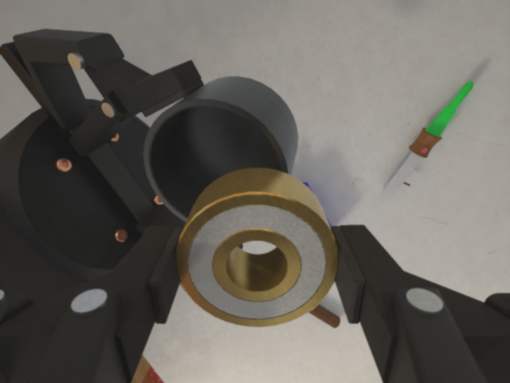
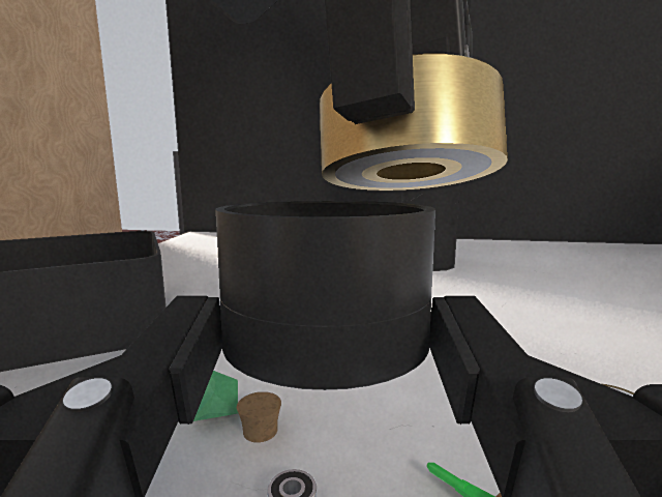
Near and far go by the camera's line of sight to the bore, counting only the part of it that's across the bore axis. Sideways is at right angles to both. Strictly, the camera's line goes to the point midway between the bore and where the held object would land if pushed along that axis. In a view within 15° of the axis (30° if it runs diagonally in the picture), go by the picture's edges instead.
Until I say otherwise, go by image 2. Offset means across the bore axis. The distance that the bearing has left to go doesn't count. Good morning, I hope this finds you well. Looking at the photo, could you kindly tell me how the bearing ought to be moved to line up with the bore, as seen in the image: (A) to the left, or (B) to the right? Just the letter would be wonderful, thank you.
A

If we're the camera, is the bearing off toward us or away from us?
away from us

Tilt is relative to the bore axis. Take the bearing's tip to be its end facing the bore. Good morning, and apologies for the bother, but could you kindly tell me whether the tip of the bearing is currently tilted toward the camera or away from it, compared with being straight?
Toward

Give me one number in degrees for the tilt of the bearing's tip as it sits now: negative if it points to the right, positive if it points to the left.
-3°
